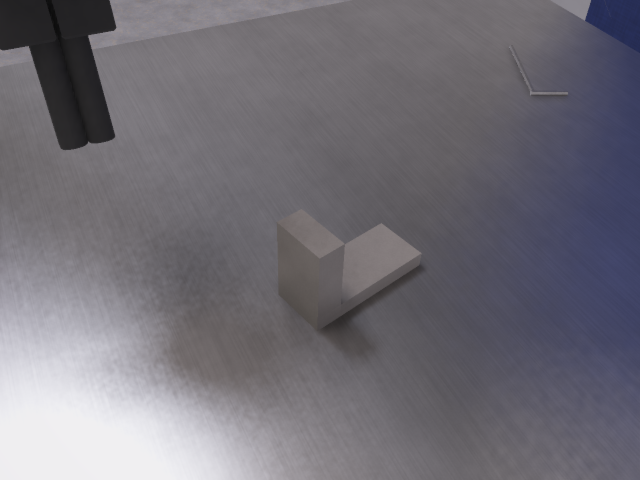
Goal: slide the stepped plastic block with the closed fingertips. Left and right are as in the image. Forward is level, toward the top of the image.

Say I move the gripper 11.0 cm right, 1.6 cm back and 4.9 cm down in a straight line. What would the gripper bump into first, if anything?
The stepped plastic block
